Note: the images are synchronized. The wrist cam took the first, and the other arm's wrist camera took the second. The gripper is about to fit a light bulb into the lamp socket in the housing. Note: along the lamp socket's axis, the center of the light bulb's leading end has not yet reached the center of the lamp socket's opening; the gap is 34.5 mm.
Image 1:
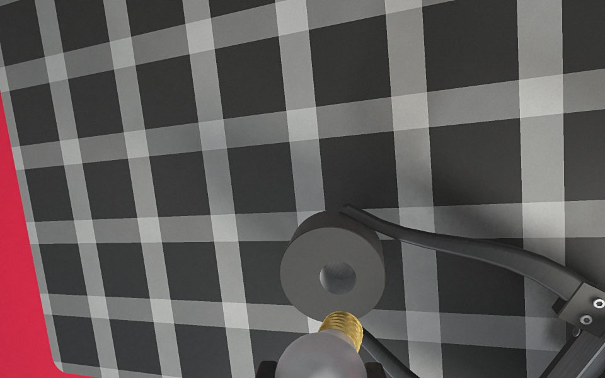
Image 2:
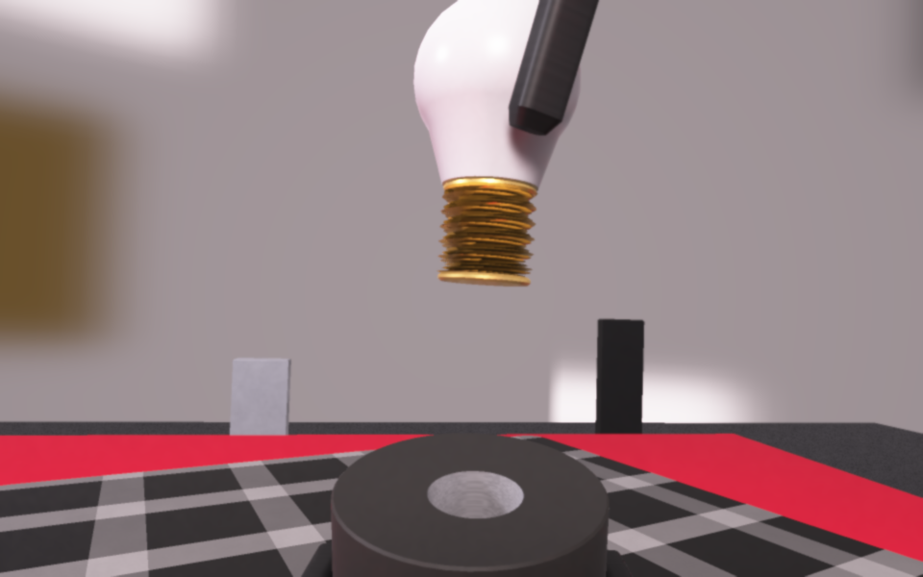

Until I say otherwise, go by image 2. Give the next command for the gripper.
Swing the light bulb's rear end 3 degrees left and 10 degrees closer to the camera, pivoting on its leading end. Move the light bulb 0.8 mm left and 4.1 mm farther from the camera. Then push it straight in.
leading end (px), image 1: (342, 329)
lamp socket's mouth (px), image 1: (337, 278)
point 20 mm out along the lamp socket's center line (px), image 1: (334, 302)
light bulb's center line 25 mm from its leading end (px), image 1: (324, 372)
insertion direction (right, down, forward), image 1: [0.16, -0.24, 0.96]
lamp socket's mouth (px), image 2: (475, 492)
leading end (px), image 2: (483, 283)
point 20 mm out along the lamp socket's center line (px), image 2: (477, 372)
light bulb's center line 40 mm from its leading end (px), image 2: (501, 10)
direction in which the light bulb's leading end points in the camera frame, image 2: [-0.07, 1.00, -0.03]
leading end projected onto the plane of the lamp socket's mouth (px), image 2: (479, 506)
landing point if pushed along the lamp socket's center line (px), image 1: (347, 280)
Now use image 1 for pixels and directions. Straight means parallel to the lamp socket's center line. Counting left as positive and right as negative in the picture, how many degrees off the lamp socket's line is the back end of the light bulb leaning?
9°
